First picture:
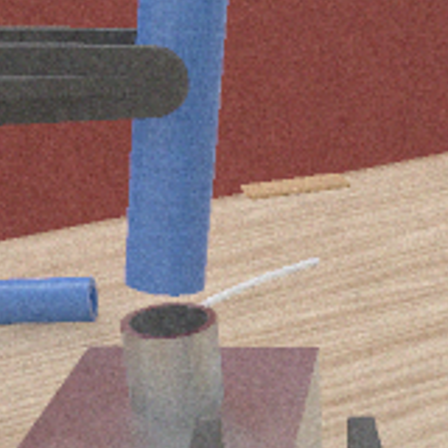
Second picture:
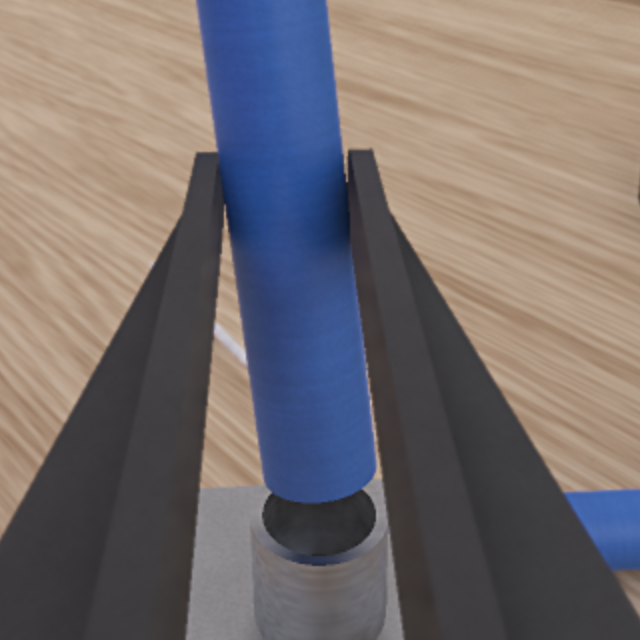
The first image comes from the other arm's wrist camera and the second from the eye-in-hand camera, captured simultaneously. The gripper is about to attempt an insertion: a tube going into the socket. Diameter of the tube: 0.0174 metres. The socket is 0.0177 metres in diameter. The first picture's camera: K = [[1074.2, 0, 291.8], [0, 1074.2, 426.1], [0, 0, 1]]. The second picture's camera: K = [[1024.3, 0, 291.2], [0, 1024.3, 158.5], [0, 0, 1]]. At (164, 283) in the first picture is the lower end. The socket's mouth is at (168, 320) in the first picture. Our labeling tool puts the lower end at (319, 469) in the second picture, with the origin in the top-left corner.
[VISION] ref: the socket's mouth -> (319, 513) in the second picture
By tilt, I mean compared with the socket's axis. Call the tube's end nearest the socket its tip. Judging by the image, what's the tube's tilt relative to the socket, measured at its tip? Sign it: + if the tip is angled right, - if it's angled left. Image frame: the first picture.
-9°
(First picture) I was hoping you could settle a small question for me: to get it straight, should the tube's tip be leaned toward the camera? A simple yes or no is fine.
No
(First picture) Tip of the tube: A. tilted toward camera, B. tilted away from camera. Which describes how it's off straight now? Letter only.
A
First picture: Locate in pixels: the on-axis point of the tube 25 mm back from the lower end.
(172, 168)
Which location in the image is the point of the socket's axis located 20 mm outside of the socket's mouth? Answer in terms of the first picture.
(159, 232)
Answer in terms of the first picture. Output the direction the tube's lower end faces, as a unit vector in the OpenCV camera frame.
[-0.11, 0.91, 0.40]
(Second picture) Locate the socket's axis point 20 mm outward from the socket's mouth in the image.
(318, 406)
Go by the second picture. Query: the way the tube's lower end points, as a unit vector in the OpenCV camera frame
[0.12, 0.96, 0.26]
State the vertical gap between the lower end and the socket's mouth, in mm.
9
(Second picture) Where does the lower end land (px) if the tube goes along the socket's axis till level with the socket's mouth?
(320, 513)
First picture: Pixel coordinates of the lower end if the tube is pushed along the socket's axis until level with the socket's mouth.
(168, 320)
